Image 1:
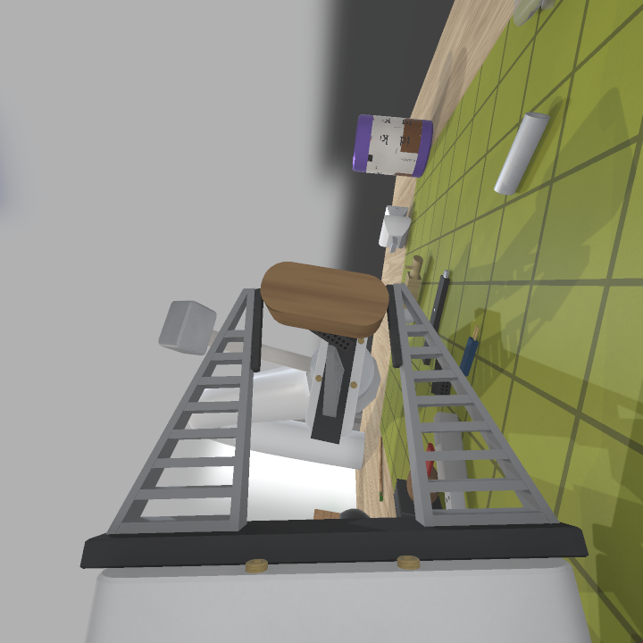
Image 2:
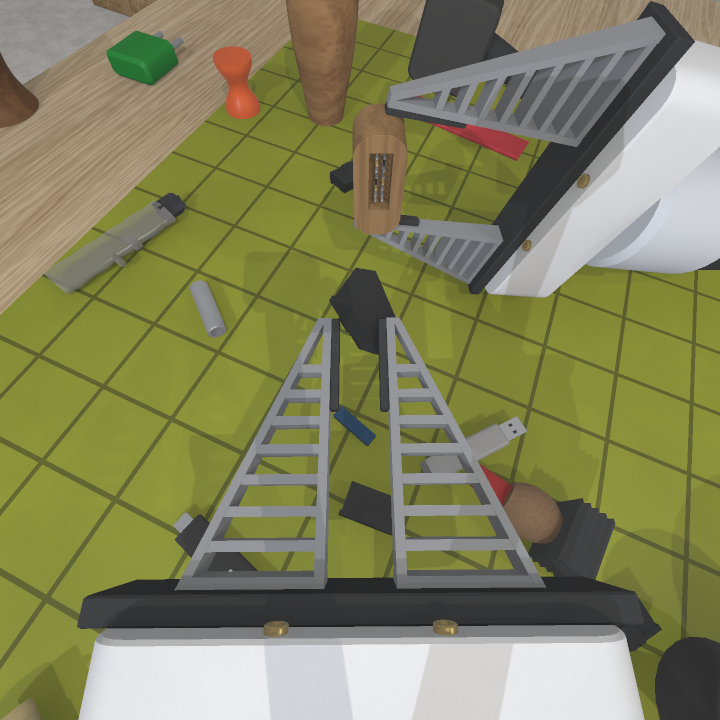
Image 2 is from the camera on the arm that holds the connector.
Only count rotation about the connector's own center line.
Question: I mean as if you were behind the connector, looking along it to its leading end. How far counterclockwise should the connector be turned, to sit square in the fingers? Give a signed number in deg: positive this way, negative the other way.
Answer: -23.9
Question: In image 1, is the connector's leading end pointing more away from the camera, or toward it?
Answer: Toward
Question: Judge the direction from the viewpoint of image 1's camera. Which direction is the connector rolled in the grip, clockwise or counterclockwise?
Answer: Clockwise
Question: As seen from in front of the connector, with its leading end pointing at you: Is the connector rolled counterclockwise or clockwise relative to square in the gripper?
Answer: Clockwise
